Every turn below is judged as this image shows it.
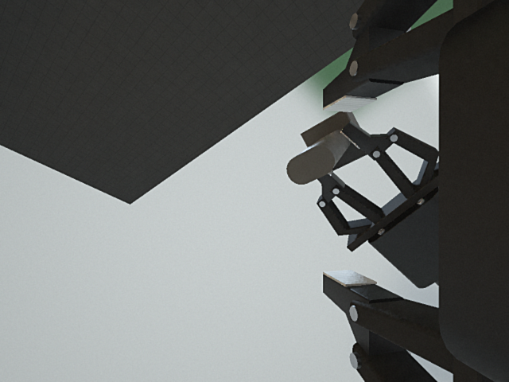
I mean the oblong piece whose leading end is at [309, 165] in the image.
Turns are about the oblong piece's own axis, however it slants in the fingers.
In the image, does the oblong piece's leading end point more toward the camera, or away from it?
Toward
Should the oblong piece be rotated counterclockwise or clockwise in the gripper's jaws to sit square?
Counterclockwise
